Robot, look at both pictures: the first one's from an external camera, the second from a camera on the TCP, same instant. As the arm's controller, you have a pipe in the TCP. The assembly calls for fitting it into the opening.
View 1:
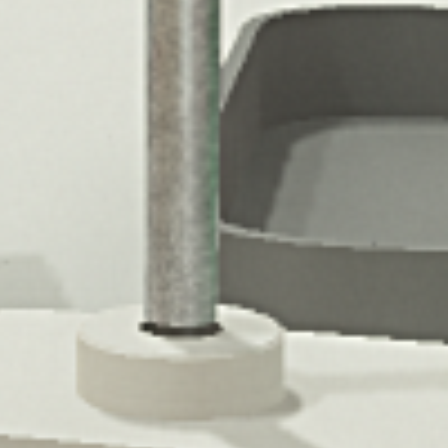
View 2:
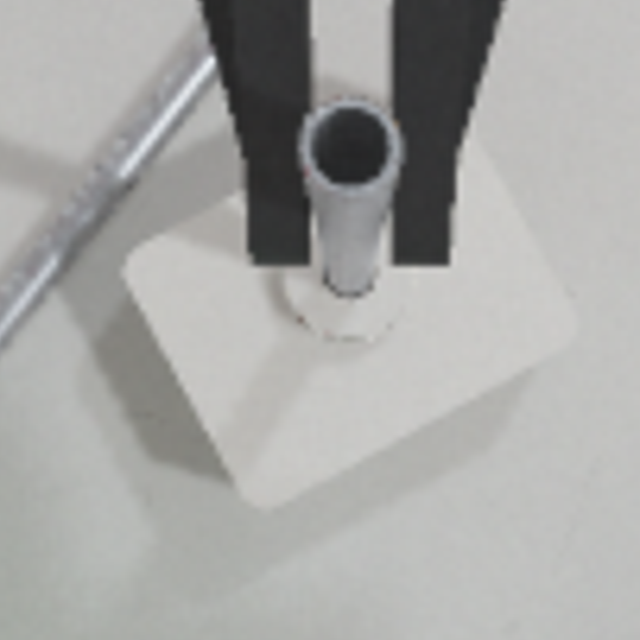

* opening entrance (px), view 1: (181, 327)
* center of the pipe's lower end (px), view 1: (180, 317)
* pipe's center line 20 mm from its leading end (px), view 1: (183, 76)
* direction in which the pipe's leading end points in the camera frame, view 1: [-0.03, 0.93, 0.35]
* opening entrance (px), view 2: (349, 272)
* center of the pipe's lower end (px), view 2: (349, 271)
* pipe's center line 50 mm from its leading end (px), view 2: (349, 242)
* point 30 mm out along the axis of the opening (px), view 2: (349, 256)
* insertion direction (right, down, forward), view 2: [-0.01, 0.07, 1.00]
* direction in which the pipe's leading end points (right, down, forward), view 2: [-0.01, 0.07, 1.00]
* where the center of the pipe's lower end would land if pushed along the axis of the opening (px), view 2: (349, 271)
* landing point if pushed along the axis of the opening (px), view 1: (180, 327)
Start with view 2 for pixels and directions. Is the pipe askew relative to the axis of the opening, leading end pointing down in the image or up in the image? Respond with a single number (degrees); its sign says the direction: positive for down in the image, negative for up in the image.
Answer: 0
